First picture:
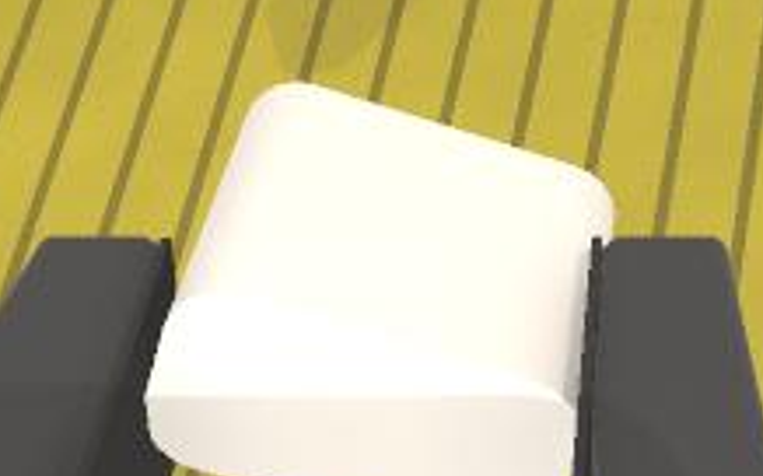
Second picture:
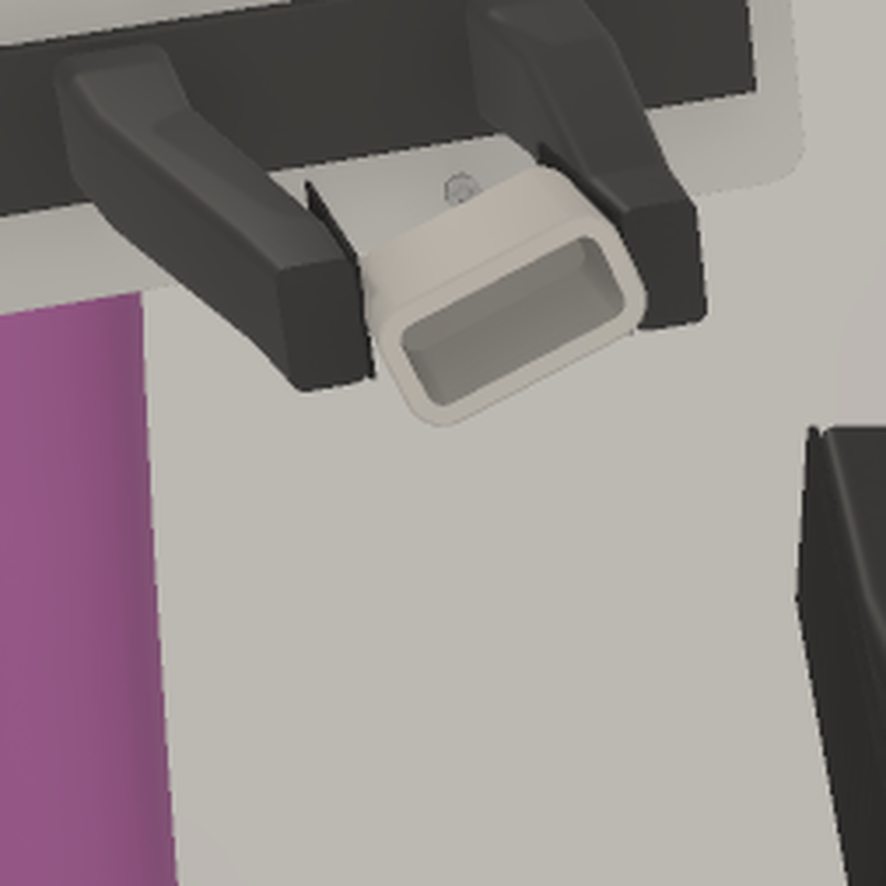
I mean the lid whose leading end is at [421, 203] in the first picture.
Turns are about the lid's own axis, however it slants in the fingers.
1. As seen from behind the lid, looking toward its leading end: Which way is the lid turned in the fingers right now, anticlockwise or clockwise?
Clockwise
